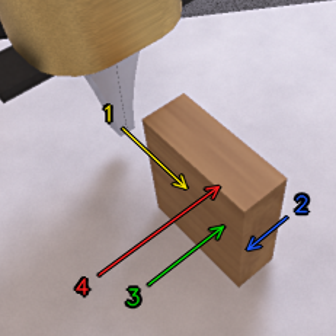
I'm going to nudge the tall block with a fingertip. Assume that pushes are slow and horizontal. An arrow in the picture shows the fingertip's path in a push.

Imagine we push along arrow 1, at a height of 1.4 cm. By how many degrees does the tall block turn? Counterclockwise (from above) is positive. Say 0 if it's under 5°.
0
